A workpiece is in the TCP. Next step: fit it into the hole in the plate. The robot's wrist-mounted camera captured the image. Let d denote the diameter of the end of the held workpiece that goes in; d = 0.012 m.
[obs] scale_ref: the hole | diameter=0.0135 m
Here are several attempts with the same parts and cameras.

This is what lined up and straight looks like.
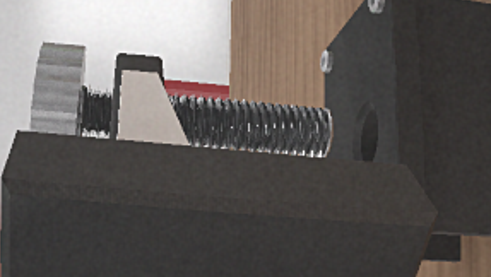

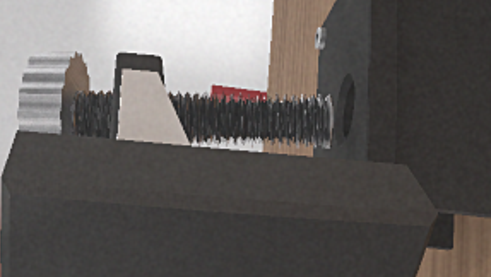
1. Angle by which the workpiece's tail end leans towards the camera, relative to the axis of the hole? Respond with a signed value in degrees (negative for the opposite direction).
-7
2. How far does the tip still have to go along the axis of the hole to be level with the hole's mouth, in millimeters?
4.0 mm
